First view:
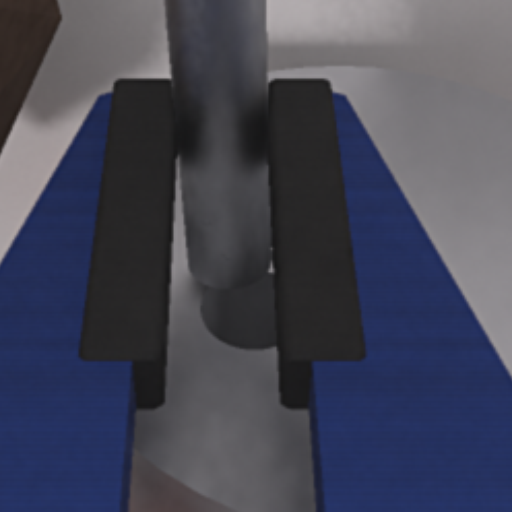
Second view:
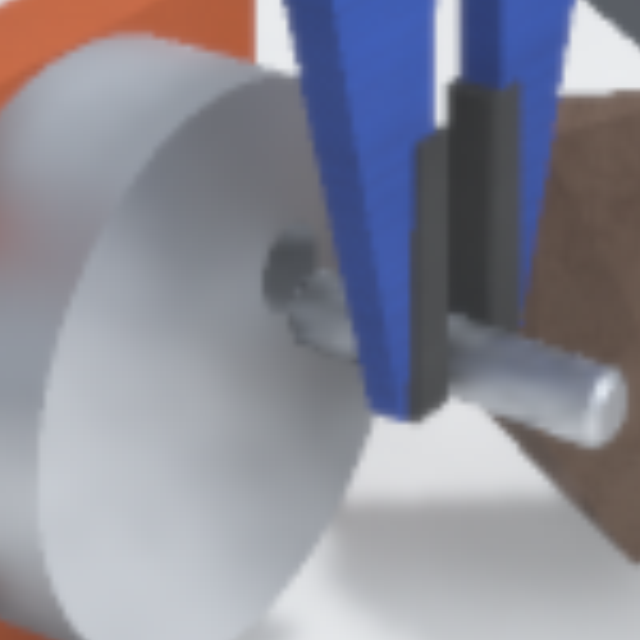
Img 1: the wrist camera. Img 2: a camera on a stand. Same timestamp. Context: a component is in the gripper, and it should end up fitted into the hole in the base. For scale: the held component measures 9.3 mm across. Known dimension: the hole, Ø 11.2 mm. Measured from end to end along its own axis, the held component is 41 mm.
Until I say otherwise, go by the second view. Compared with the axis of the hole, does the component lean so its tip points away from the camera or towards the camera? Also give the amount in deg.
4.1° towards

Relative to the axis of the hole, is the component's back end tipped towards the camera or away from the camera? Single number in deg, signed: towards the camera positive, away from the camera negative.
-4.1

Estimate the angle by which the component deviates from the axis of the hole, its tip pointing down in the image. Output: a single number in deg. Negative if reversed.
-1.7

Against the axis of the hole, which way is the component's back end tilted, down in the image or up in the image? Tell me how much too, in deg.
1.7° down

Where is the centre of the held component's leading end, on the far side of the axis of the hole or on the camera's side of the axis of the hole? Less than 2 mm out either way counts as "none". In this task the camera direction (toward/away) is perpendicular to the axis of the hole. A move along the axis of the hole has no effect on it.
far side

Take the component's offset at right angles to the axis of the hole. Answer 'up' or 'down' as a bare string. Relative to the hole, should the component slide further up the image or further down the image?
up

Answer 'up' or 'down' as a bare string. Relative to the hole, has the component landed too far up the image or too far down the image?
down
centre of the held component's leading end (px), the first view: (230, 266)
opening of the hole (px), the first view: (253, 308)
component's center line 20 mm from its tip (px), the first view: (221, 118)
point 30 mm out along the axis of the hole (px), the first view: (259, 81)
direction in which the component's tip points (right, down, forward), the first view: [0.05, 0.79, 0.61]
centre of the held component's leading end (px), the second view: (305, 305)
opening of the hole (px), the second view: (290, 268)
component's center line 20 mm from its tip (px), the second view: (453, 356)
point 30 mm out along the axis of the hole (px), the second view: (510, 335)
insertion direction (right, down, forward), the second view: [-0.76, -0.22, 0.61]
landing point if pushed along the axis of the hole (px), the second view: (302, 304)
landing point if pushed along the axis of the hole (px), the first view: (230, 269)
